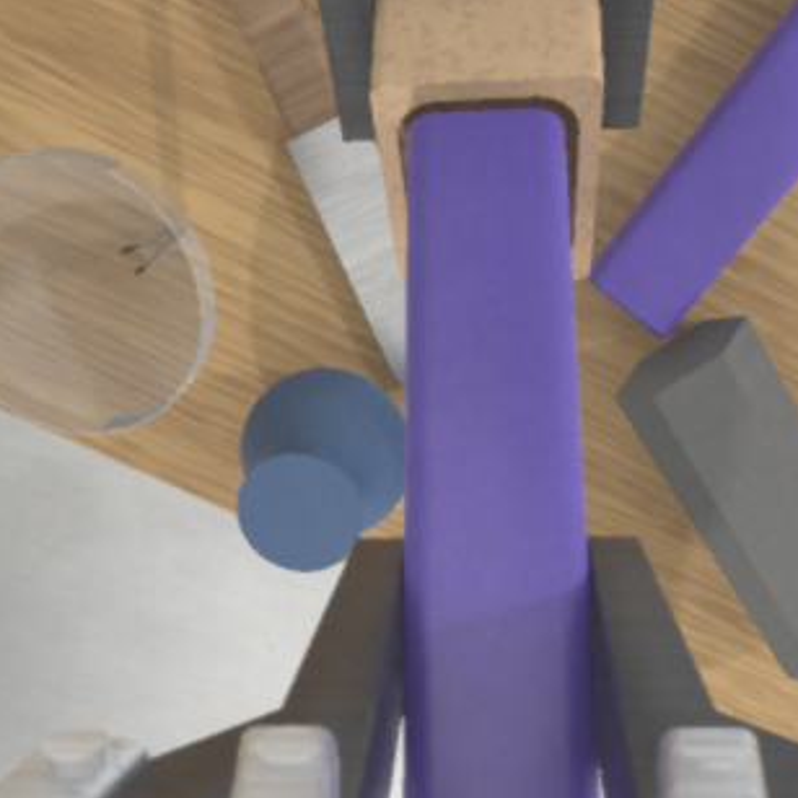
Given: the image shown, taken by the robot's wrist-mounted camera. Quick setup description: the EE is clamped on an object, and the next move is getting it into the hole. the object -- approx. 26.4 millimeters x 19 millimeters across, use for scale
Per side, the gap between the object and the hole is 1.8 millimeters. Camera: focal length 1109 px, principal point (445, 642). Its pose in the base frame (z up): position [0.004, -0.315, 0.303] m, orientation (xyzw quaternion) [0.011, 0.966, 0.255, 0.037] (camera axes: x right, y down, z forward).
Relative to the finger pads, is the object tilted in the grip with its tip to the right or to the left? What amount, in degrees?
1° left

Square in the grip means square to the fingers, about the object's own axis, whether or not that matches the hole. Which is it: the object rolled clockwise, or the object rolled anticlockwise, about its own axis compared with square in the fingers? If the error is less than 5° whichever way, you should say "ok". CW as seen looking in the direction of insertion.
ok

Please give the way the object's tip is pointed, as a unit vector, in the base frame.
[0.03, -0.65, -0.76]

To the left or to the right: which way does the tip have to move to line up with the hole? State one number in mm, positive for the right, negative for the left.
0.6

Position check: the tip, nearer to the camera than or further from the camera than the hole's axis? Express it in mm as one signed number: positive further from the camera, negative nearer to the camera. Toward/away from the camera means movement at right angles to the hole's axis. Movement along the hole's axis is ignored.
-2.8

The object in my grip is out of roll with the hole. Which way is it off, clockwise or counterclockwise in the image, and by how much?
Clockwise, by 2°.

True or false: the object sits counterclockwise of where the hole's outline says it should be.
False.

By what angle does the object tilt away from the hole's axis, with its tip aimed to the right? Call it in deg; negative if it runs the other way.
-1

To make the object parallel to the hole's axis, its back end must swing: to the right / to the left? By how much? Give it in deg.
1° left

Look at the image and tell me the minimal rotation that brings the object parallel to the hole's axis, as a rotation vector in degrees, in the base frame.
[2, 1, -1]

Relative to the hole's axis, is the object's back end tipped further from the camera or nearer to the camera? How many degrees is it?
2° further

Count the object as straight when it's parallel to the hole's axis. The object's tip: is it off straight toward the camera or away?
Toward, by 2°.
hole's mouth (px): (490, 193)
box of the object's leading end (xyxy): [413, 108, 556, 251]
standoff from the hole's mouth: 1.4 mm
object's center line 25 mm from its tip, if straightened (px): (485, 345)
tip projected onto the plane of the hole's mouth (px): (485, 176)
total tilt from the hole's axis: 2°
